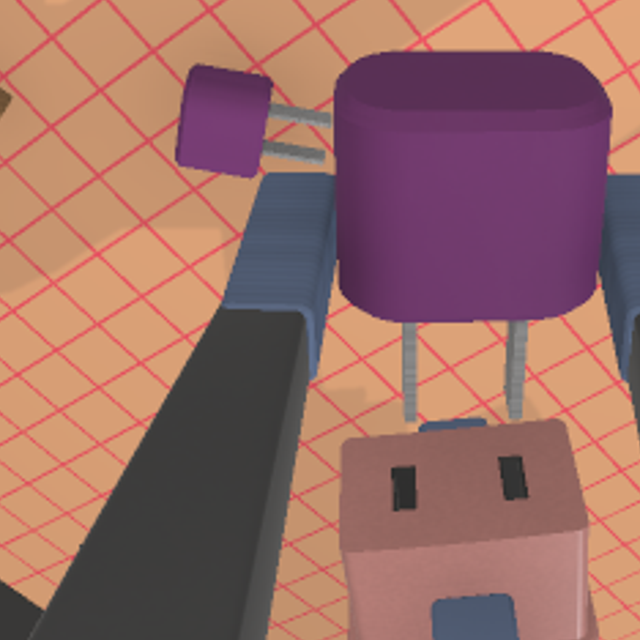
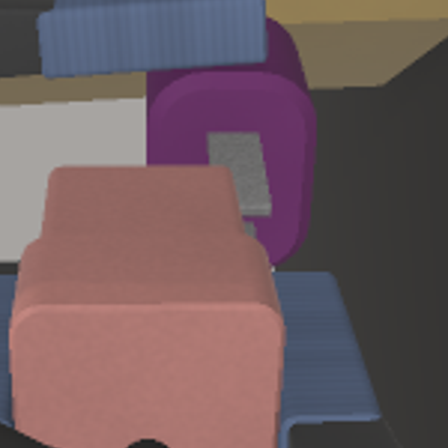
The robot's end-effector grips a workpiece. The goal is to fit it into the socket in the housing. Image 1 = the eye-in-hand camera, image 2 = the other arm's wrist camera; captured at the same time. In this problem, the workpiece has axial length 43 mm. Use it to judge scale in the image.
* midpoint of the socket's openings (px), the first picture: (458, 482)
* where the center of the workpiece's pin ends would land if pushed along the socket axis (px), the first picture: (462, 421)
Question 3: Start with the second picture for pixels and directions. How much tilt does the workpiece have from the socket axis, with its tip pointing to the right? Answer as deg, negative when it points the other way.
-2.0
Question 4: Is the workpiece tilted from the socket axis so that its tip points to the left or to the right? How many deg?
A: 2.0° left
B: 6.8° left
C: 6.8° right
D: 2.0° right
A
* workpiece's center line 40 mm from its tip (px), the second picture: (222, 110)
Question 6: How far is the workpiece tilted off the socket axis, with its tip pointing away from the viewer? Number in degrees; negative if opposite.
+5.0
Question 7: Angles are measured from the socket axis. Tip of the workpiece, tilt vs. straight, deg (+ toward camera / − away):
-5.0°
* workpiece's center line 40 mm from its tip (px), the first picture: (470, 105)
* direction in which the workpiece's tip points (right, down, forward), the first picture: [-0.01, 0.93, 0.37]
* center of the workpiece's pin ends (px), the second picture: (240, 261)
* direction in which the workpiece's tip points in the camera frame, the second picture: [-0.01, 0.50, -0.87]
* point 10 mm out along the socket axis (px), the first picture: (453, 417)
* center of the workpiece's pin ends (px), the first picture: (461, 407)
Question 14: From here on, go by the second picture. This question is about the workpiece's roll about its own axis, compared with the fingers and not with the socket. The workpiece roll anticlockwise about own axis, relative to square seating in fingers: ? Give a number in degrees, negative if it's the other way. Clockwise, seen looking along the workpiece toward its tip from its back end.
+4.1
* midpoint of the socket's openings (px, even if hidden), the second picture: (140, 281)
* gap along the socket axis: 2.2 mm
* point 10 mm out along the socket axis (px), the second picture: (139, 241)
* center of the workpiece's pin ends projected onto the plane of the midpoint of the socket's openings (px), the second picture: (242, 270)
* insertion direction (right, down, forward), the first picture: [0.08, 0.91, 0.40]
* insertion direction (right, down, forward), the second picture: [0.01, 0.41, -0.91]
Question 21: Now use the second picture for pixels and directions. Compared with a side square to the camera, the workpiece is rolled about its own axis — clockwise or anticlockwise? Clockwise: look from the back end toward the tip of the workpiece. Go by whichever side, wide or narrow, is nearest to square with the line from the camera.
anticlockwise
